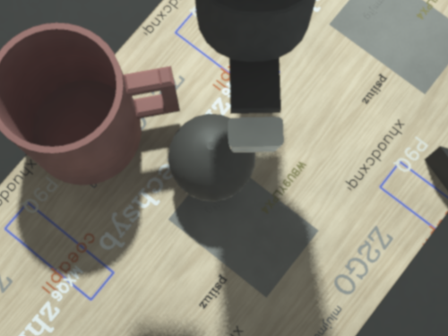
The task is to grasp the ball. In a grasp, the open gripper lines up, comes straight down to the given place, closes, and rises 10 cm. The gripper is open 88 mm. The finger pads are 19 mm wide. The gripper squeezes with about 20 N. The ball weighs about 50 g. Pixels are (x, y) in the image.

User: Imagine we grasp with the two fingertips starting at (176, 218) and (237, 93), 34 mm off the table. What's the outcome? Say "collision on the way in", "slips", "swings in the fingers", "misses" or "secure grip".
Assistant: secure grip
